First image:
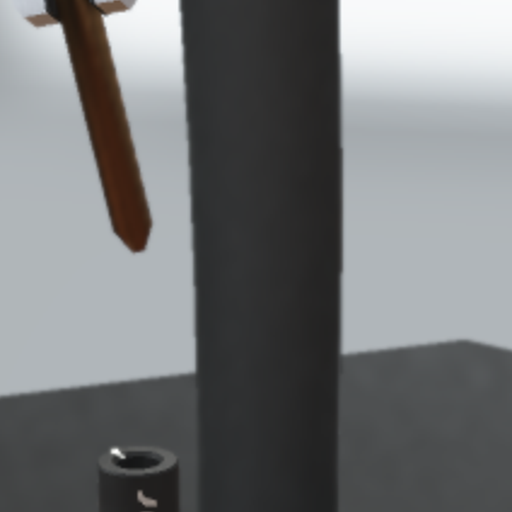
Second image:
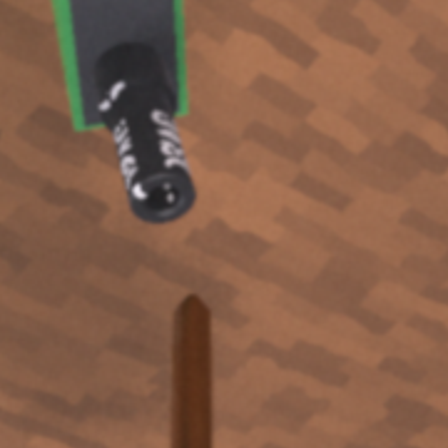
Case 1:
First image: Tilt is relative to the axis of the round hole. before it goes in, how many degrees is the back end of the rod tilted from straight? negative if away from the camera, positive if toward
-3°
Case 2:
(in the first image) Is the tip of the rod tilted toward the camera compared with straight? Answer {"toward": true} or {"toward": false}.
{"toward": true}
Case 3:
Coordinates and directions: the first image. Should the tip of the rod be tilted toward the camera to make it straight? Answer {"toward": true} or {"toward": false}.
{"toward": false}
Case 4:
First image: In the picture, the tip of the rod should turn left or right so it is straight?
left
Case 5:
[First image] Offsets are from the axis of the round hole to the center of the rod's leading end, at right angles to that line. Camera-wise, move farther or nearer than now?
Nearer
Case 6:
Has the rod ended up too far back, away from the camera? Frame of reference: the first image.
Yes
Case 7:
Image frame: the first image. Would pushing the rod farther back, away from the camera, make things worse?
Yes
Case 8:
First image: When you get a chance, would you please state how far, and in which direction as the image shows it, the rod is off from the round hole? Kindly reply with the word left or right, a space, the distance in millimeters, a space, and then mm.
right 2 mm
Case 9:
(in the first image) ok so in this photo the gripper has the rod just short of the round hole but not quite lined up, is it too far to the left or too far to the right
too far to the right
